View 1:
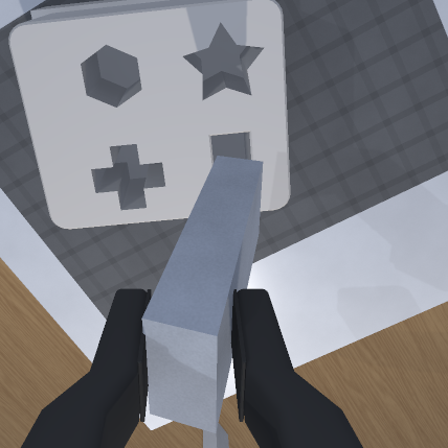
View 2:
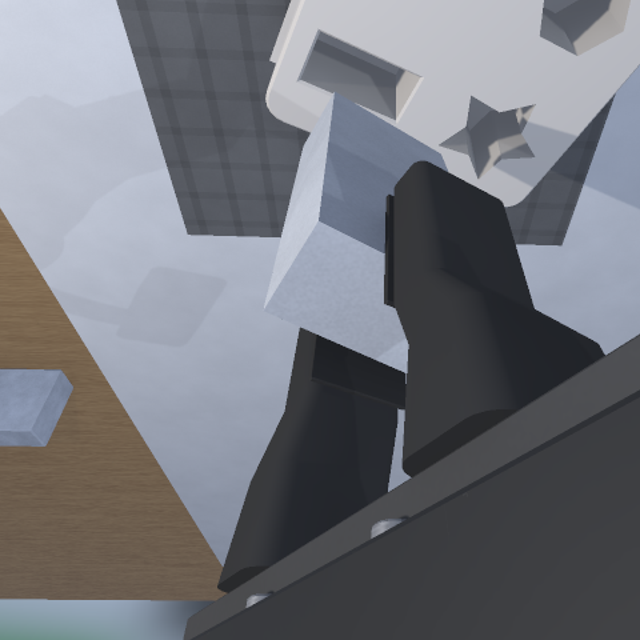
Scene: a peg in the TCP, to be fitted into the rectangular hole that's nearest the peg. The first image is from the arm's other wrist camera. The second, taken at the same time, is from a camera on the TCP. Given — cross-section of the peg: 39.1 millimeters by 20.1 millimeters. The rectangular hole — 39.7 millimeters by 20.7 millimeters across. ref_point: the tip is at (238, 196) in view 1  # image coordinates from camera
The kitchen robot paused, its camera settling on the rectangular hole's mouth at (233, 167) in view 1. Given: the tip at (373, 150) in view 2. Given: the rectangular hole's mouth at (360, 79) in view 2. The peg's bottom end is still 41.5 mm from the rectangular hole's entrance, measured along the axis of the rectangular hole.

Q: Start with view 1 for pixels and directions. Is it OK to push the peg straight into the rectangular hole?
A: Not yet. Tilt the peg's back end 17° right and 2° towards the camera, pivoting on its tip. Twist it 6° counterclockwise, as seen from its back end. Move the peg 6.3 mm away from the camera. Then slide it straight in.
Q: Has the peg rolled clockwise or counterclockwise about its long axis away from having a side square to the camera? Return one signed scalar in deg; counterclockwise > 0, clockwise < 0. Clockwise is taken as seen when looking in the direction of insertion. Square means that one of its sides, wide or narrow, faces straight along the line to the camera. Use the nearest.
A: 13
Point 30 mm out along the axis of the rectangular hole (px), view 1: (238, 195)
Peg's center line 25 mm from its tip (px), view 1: (227, 231)
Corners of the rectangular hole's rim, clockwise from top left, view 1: (210, 136), (249, 132), (254, 198), (217, 201)
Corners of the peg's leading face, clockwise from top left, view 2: (334, 91), (441, 153), (407, 202), (303, 146)
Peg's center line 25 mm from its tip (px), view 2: (376, 179)
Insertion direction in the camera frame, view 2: [0.00, -0.69, 0.72]
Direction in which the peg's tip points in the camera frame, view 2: [-0.07, -0.46, 0.89]
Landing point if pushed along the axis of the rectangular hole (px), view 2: (376, 84)
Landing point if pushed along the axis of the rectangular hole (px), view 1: (230, 157)
